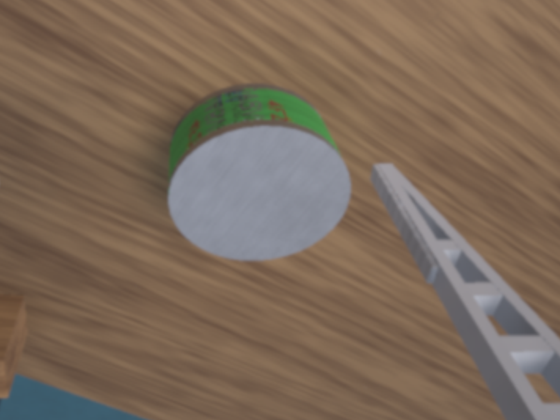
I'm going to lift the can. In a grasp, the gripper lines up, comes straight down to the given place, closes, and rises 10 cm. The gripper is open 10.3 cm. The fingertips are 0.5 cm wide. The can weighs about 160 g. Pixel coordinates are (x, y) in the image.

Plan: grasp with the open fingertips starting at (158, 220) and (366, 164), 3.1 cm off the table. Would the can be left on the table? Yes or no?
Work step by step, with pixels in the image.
Way in: clear.
The fingers overlap it by 0.4 cm from their tips.
Width at the pads: 8.4 cm
Once gripped, the pads press on it head-on.
Weight: about 160 g
Center of mass: (253, 173), 0.1 cm horizontally from the middle of where it's gripped
The pads can hold that.
Answer: No
